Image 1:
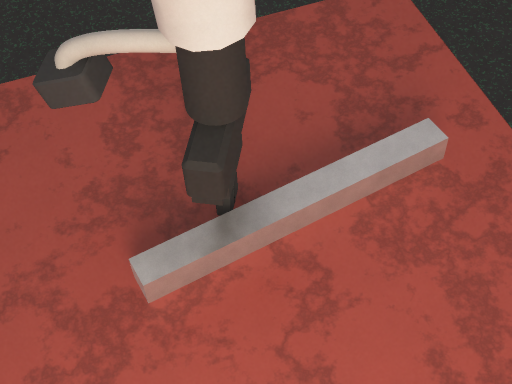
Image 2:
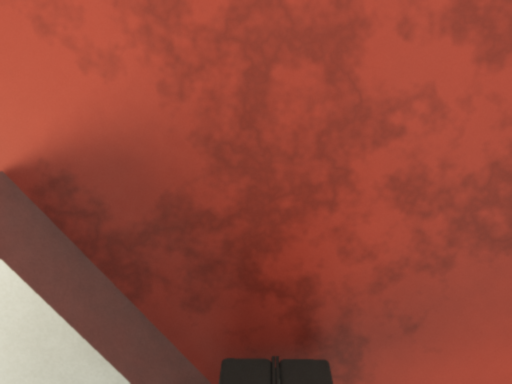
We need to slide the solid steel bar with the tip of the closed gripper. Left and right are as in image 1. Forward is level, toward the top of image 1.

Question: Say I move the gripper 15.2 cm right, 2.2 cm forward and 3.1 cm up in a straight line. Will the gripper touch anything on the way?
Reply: Yes.
